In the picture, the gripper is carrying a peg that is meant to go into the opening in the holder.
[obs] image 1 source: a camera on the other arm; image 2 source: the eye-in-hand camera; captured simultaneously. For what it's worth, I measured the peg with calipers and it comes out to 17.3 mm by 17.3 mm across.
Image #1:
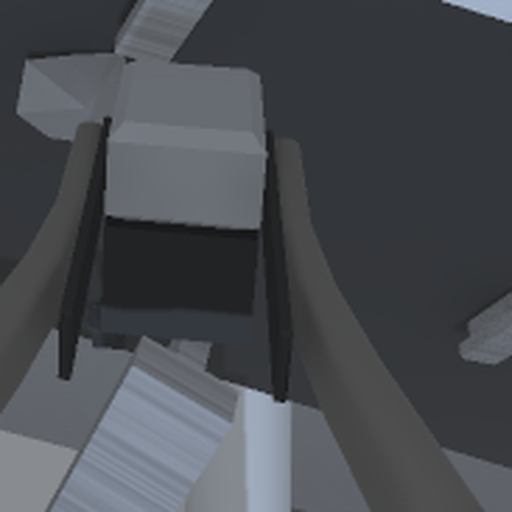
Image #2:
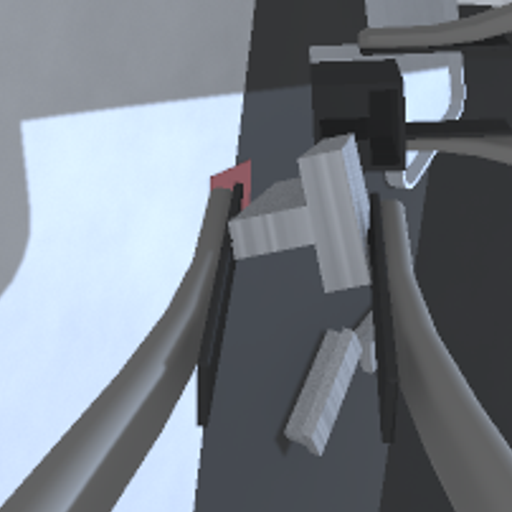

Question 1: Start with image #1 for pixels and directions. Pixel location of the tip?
(194, 351)
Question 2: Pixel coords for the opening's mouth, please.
(177, 285)
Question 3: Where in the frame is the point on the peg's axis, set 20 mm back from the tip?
(147, 430)
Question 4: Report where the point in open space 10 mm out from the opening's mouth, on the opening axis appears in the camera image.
(174, 341)
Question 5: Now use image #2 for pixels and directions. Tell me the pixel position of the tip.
(320, 186)
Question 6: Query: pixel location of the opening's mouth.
(359, 128)
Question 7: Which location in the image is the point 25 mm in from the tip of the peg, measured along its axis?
(311, 200)
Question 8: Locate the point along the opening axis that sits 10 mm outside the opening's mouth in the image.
(362, 147)
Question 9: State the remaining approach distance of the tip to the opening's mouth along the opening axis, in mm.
20.2 mm
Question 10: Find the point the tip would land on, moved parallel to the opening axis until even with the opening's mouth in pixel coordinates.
(318, 144)
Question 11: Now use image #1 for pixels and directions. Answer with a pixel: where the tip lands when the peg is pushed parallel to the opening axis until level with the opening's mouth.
(201, 245)
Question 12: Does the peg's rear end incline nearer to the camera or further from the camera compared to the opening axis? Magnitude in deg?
4° further
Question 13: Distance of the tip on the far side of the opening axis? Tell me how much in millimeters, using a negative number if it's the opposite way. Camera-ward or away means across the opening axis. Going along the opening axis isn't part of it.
9.4
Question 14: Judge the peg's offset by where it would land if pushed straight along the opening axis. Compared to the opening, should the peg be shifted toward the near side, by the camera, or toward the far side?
Toward the near side, 9.4 mm.
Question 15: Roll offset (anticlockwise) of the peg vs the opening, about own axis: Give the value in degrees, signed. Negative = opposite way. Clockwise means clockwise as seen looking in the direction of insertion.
10
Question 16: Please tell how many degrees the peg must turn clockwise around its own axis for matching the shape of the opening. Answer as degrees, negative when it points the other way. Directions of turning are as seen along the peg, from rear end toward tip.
10
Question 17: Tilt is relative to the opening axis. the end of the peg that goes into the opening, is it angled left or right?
right
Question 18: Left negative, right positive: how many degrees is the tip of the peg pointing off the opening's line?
20°
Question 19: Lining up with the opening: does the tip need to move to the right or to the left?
left
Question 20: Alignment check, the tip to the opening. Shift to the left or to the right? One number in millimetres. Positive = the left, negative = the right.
3.2
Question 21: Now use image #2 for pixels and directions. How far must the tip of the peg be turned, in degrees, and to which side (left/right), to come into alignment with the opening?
3 degrees, left
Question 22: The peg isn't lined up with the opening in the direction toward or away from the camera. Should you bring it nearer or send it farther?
Nearer
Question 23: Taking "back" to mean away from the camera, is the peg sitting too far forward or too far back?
too far back
